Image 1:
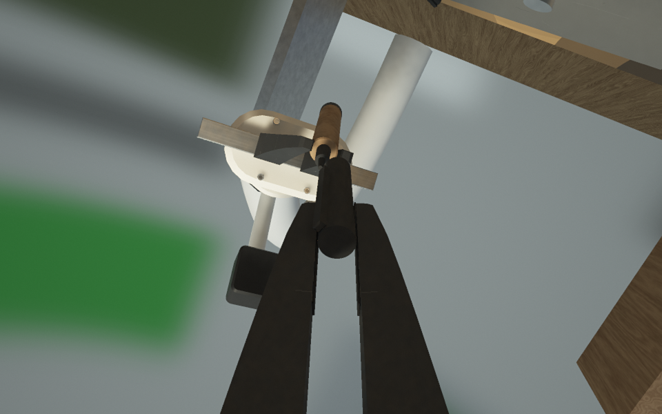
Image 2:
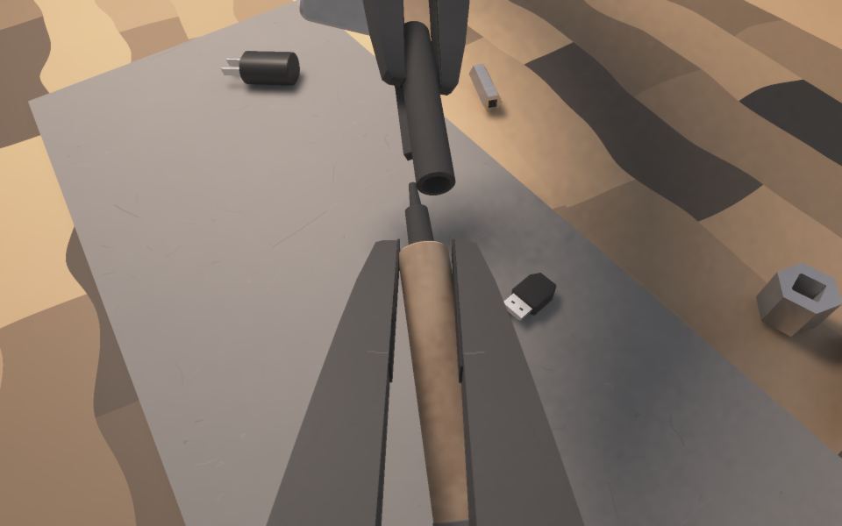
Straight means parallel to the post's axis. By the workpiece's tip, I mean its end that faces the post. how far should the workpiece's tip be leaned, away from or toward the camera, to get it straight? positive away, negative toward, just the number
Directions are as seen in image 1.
-2°

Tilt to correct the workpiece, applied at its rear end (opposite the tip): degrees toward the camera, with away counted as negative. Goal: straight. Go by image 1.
-2°

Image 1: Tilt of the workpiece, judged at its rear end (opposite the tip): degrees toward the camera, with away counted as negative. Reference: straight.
2°

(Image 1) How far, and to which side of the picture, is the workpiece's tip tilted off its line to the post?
2° to the left

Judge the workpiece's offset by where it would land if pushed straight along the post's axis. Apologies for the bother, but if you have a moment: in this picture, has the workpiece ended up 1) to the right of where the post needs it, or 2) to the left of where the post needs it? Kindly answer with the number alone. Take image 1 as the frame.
1
